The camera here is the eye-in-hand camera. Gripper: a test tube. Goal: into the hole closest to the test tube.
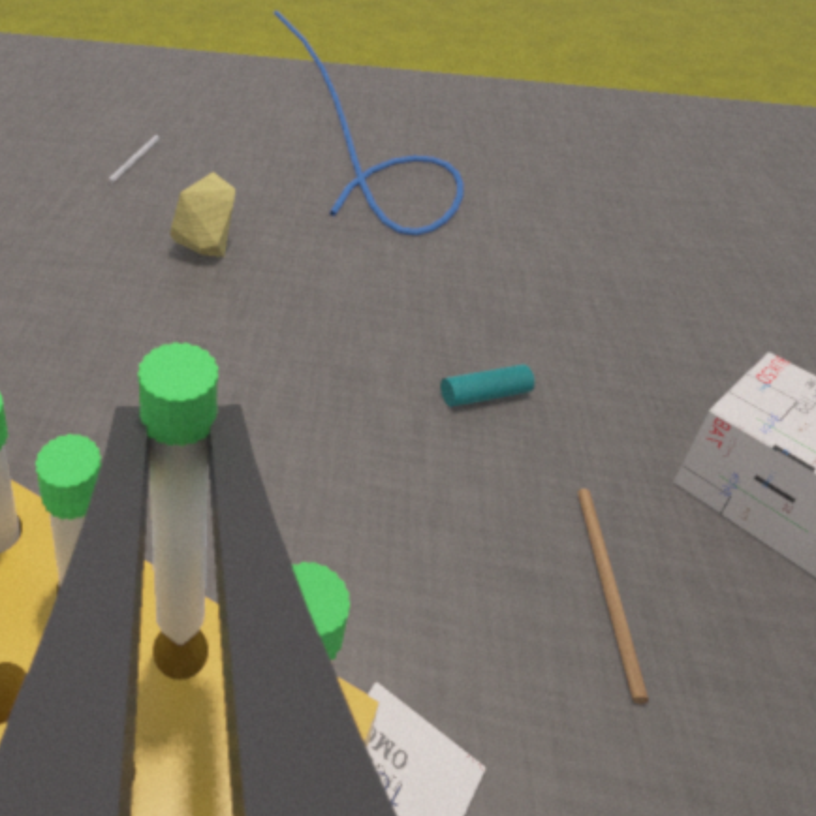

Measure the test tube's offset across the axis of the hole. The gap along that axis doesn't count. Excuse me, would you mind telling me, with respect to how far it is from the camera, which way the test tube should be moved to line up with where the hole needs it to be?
Nearer the camera
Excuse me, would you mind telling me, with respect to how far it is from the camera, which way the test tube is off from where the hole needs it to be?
Too far from the camera
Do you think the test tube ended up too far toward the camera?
No
